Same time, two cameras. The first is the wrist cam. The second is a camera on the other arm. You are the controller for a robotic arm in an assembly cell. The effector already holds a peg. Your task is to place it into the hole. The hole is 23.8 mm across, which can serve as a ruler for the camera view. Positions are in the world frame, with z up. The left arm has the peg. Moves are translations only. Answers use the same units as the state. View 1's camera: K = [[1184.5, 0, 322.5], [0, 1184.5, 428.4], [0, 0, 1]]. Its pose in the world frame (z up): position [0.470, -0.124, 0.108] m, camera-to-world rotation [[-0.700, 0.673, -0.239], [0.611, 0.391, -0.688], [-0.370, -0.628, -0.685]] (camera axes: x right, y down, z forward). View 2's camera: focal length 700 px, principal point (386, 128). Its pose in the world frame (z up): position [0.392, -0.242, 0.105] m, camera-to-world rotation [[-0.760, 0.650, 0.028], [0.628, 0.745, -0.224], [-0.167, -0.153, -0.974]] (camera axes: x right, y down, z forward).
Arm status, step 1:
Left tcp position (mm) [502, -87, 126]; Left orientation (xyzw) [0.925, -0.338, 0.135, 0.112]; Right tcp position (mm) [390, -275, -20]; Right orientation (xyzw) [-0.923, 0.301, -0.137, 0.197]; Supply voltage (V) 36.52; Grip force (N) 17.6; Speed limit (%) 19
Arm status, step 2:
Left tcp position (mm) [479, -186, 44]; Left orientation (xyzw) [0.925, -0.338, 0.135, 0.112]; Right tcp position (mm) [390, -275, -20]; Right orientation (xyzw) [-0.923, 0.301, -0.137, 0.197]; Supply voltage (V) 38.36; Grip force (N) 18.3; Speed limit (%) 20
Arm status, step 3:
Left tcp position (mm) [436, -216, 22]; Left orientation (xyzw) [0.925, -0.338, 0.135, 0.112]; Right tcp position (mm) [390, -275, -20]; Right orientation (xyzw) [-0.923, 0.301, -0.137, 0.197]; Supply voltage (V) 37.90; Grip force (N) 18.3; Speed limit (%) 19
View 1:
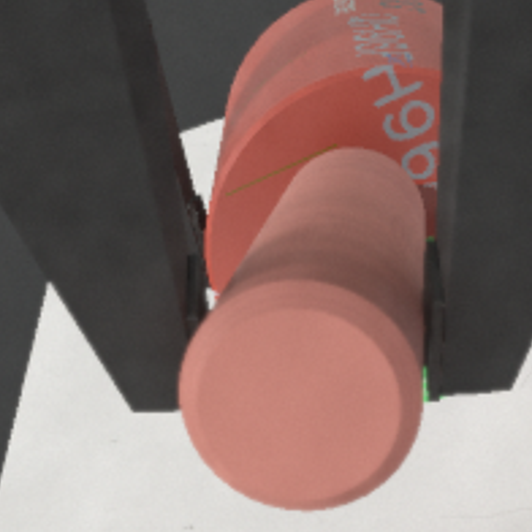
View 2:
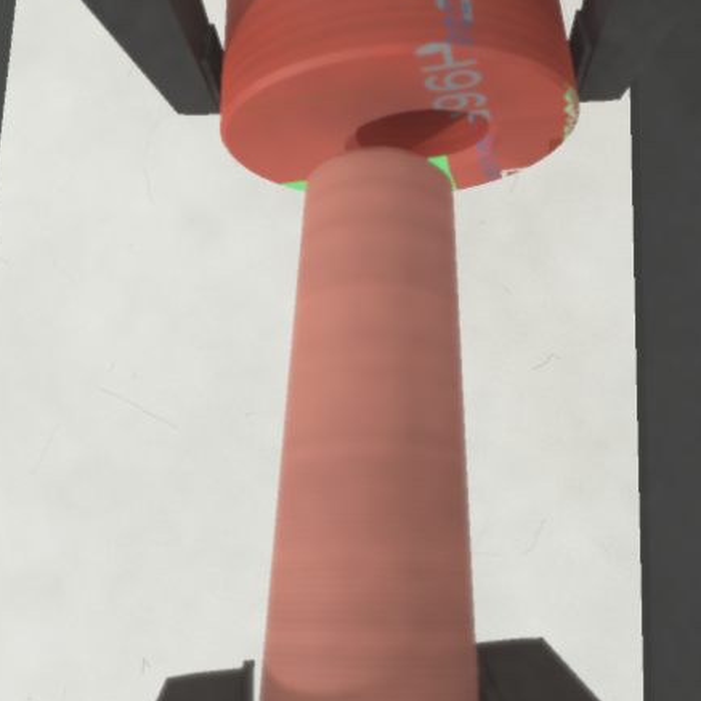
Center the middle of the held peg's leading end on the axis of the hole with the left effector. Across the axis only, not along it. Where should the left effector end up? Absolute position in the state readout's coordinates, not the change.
[433, -210, 8]

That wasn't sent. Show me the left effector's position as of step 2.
[479, -186, 44]
